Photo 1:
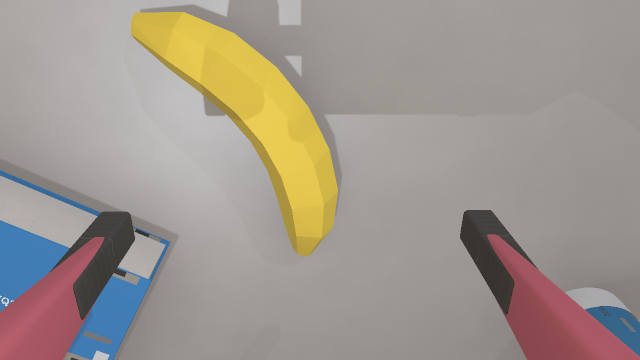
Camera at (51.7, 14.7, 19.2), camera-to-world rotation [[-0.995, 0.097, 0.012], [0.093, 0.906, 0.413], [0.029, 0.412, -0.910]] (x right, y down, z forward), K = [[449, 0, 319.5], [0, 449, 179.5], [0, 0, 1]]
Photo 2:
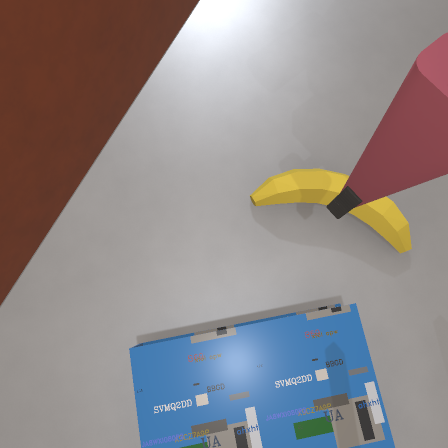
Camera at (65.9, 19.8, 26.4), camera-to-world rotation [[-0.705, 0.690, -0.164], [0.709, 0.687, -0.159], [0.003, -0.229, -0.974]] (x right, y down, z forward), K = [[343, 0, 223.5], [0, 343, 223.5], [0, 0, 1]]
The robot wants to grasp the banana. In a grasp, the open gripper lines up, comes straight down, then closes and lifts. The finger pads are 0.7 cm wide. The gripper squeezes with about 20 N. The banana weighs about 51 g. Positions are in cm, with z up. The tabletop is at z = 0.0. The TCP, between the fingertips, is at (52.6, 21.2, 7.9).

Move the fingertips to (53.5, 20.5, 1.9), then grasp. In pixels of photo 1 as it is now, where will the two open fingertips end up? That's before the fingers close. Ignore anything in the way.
(158, 136) and (392, 136)

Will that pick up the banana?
No.

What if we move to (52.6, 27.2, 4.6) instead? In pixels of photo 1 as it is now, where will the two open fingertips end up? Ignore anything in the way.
(201, 311) and (430, 309)

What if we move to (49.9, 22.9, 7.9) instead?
(236, 266) and (544, 264)

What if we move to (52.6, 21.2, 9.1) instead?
(118, 248) and (474, 246)

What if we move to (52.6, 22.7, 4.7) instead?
(176, 217) and (431, 216)

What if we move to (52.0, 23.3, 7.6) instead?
(172, 279) and (472, 276)
